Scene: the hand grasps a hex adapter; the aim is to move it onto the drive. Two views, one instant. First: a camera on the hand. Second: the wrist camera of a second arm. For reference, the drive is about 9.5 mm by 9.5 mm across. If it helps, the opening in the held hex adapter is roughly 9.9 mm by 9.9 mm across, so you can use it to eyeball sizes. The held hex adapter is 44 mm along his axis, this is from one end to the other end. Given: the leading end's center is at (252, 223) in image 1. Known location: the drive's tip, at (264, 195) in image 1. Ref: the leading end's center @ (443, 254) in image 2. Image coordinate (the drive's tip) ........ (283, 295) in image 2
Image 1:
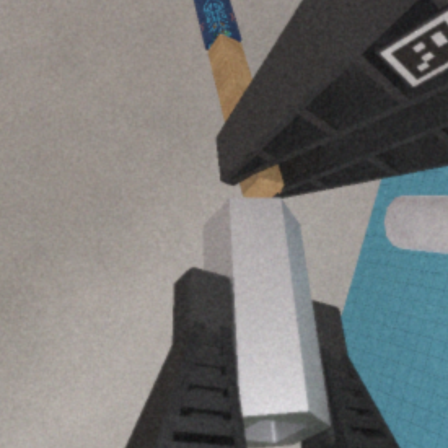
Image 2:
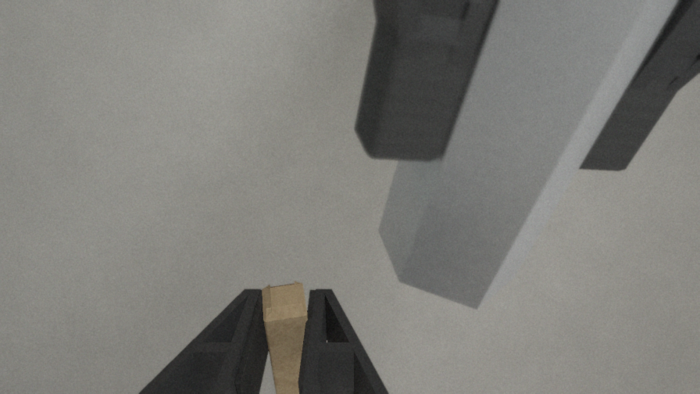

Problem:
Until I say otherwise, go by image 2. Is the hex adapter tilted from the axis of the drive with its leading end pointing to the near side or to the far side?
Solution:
Near side
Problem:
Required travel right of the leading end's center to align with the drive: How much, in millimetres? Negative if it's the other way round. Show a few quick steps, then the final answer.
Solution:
Leading end at (443, 254), drive at (283, 295)
Gap along the axis ≈ 28.0 mm
Pushed straight on, it lands at (418, 354)
Its miss has a component of 137.4 px right
Scale that way ≈ 4.76 px/mm
Offset = 137.4 / 4.76 = 28.9 mm
So: -28.9
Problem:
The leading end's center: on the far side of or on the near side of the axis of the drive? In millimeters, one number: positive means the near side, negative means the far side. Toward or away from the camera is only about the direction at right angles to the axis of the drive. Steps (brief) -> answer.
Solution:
Image 2: leading end at (443, 254), drive at (283, 295)
Image 1: leading end at (252, 223), drive at (264, 195)
Let g be the gap along the axis, d the offset away from image 2's camera, and s the offset to the right in image 2
s ≈ 28.9 mm
In image 2 it looks 2.4 mm out along the axis: 0.63 g + 0.75 d - 0.19 s = 2.4
In image 1 it looks -4.3 mm across the axis (right is positive): -0.85 d - 0.53 s = -4.3
Solving: g = 28.0 mm, d = -13.0 mm
So: +13.0
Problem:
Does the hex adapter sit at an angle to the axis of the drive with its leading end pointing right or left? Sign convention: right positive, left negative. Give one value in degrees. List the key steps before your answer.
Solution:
Leading end at (443, 254)
30 mm back along its center line: (527, 58)
If it were straight, that would be at (492, 58)
The difference has a component of 40.0 px right
At about 9.15 px/mm, that's 40.0 / 9.15 = 4.4 mm
Its tail end leans asin(4.4 / 30) = 8° that way, so its leading end points left
So: -8
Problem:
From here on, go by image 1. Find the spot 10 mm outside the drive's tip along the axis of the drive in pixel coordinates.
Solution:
(272, 223)
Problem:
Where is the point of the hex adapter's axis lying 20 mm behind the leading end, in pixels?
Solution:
(258, 304)
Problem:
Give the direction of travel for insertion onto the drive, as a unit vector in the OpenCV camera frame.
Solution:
[-0.25, -0.81, 0.54]
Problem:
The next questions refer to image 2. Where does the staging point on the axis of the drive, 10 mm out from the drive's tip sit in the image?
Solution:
(280, 264)
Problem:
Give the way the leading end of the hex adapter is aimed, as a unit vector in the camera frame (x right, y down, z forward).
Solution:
[-0.18, 0.81, 0.56]
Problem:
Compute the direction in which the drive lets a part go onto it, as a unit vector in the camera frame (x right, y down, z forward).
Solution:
[-0.03, 0.79, 0.61]
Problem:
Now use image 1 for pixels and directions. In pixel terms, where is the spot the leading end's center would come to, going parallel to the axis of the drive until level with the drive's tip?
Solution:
(229, 131)
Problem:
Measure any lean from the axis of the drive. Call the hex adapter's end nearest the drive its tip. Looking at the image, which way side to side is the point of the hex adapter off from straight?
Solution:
Right
